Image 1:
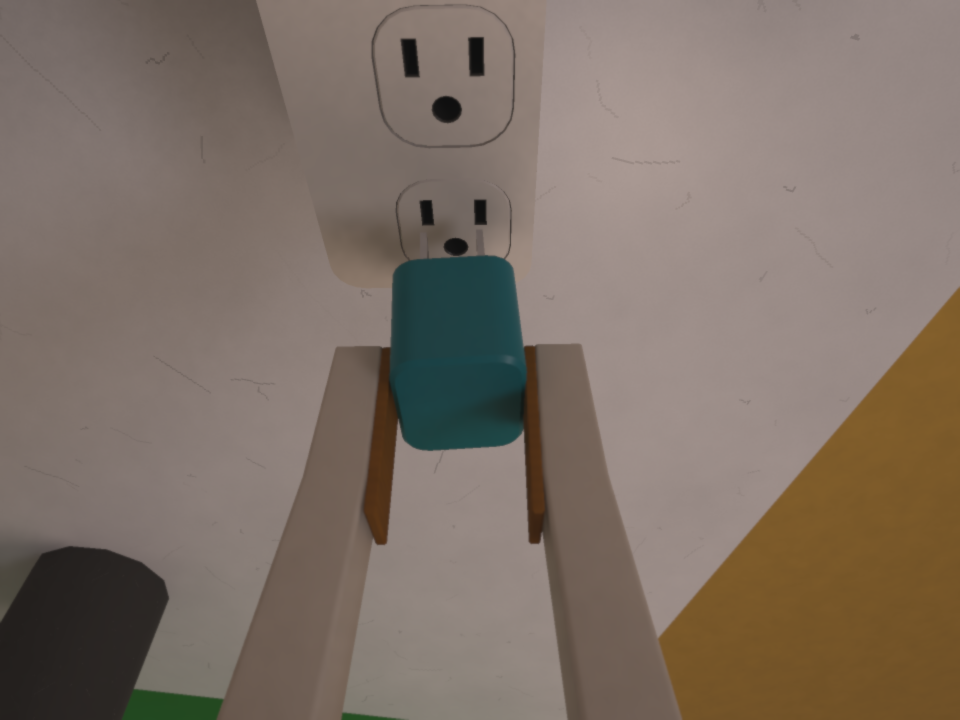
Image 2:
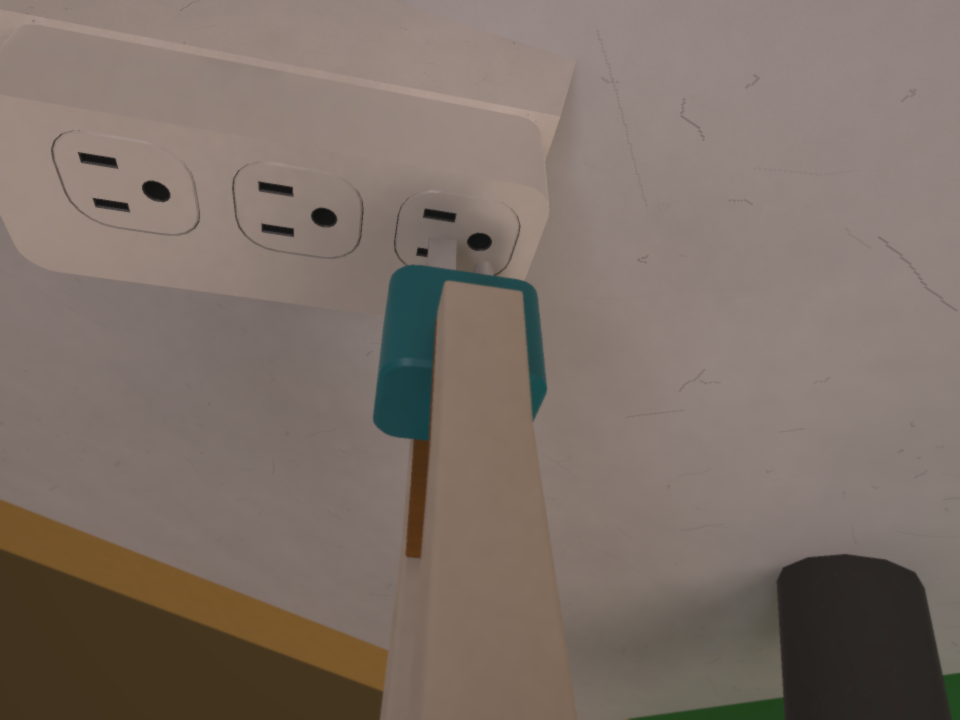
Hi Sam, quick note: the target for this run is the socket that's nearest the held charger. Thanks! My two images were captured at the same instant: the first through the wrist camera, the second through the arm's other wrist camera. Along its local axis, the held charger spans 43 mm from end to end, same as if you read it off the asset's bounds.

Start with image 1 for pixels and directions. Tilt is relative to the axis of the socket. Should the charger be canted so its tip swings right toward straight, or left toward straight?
Right

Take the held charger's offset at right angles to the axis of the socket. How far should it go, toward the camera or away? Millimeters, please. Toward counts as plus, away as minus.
+1.0 mm

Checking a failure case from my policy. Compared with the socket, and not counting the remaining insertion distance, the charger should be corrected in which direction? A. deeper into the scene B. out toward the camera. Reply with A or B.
B
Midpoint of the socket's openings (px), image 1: [454, 229]
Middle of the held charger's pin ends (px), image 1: [453, 256]
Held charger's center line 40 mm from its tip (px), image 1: [460, 396]
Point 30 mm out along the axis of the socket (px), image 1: [451, 323]
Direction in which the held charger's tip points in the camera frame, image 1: [-0.06, -0.80, 0.60]
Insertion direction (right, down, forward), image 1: [0.00, -0.80, 0.61]
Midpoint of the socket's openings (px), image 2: [456, 238]
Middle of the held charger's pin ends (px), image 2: [459, 263]
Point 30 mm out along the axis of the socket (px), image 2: [453, 331]
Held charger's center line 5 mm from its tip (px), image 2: [459, 277]
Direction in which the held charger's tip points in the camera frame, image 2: [-0.01, -0.76, 0.65]
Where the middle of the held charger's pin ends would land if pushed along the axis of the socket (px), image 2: [460, 239]
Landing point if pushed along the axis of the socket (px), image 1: [454, 232]

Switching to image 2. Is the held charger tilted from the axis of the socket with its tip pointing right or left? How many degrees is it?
Left, 1°
